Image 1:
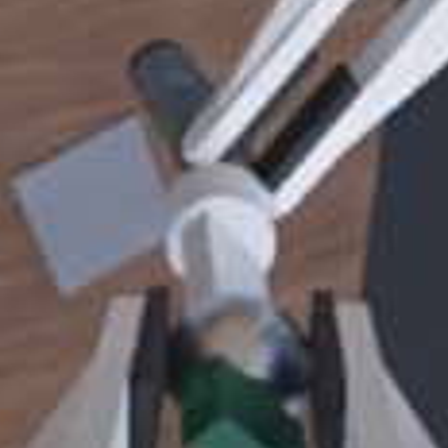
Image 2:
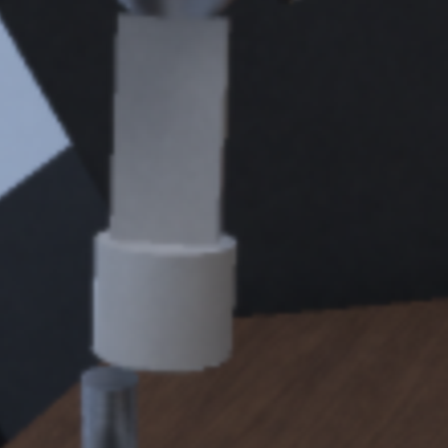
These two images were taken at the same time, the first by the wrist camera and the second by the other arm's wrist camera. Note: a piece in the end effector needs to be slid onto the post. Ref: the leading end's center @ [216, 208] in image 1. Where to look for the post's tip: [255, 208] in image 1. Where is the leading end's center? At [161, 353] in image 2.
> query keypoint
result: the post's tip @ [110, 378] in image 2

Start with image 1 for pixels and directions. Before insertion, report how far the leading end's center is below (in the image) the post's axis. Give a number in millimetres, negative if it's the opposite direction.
-0.8
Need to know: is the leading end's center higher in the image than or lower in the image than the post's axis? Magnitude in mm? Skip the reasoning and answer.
higher, 0.8 mm
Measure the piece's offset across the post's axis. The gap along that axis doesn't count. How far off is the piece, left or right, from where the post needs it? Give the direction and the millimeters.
5.6 mm left
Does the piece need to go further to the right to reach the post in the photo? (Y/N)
Y
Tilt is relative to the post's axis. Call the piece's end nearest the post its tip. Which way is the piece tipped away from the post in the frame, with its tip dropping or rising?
rising
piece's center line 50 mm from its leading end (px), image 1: [244, 420]
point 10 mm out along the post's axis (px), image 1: [273, 232]
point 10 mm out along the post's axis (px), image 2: [109, 281]
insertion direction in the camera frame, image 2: [0.00, 0.99, 0.15]
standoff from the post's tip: 1.2 mm
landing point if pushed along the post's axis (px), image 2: [161, 364]
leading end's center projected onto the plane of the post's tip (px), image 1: [214, 205]
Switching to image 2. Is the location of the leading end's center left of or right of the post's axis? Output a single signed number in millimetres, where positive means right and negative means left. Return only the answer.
4.9
